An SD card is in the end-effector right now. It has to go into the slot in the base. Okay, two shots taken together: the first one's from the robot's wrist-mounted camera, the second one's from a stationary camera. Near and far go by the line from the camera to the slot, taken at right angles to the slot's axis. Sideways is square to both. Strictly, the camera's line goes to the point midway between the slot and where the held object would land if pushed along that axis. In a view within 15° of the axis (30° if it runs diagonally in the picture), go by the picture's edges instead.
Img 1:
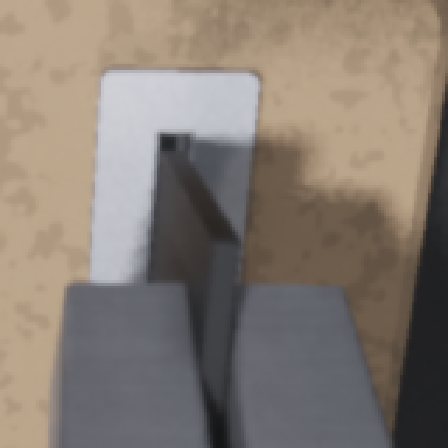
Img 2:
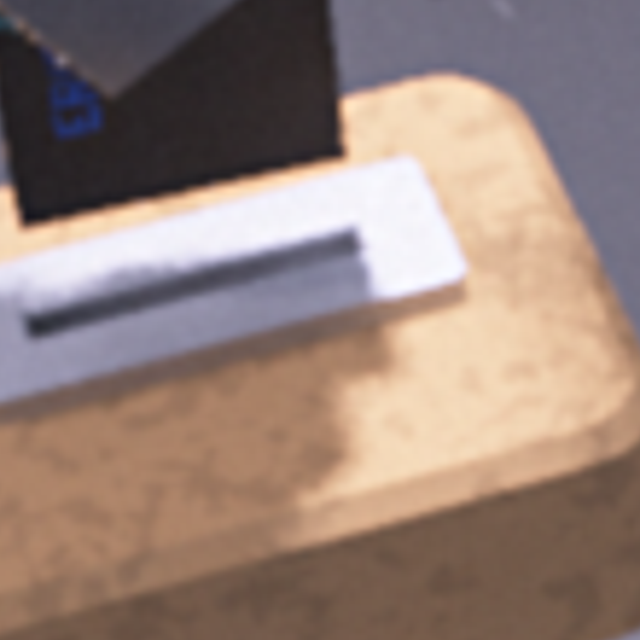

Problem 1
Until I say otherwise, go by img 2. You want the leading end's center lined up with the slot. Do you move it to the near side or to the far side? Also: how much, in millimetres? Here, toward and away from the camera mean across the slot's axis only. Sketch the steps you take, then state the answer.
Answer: Img 2: leading end at (183, 189), slot at (195, 280)
Img 1: leading end at (162, 276), slot at (166, 258)
Let g be the gap along the axis, d the offset away from img 2's camera, and s the offset to the right in img 2
s ≈ 0.4 mm
In img 2 it looks 6.5 mm out along the axis: 0.78 g + 0.62 d = 6.5
In img 1 it looks -0.9 mm across the axis (right is positive): -0.87 d + 0.49 s = -0.9
Solving: g = 7.3 mm, d = 1.3 mm
Final answer: 1.3 mm to the near side
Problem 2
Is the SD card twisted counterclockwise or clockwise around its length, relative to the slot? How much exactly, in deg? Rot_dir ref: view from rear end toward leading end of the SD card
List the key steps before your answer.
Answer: Across its leading end, its midline runs from (17, 225) to (345, 153)
Matched to the slot, that would run from (17, 226) to (345, 152)
So it's rolled about 1° clockwise
Final answer: 1 deg clockwise
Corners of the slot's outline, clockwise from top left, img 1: (160, 134), (191, 135), (171, 374), (142, 373)
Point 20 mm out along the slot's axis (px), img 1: (192, 329)
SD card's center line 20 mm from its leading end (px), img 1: (190, 344)
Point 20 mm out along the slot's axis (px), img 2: (150, 59)
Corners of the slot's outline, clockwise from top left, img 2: (22, 312), (355, 223), (366, 247), (31, 337)
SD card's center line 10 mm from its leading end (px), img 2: (166, 76)
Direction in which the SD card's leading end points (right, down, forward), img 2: [0.02, 0.76, 0.64]
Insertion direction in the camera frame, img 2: [0.06, 0.75, 0.65]
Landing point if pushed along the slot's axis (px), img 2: (199, 267)
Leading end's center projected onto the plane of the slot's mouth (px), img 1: (154, 253)
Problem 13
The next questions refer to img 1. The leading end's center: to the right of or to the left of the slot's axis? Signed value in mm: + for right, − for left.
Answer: -0.9
